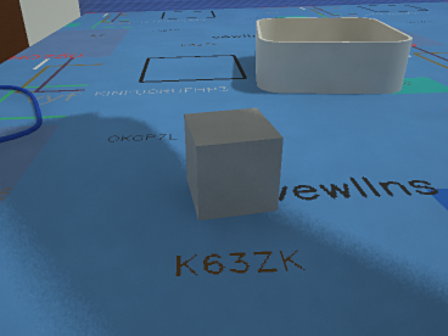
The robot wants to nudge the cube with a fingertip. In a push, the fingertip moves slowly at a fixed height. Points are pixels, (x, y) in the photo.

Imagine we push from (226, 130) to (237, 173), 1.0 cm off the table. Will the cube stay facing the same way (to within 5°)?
No
